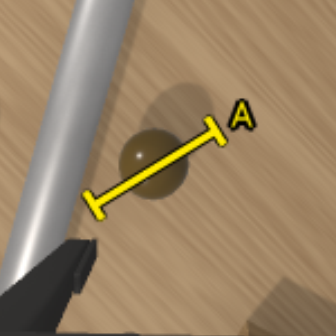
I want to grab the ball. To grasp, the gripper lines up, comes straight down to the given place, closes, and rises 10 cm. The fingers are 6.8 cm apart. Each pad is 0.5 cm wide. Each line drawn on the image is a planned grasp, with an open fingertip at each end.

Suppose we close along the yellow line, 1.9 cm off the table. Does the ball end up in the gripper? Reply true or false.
true
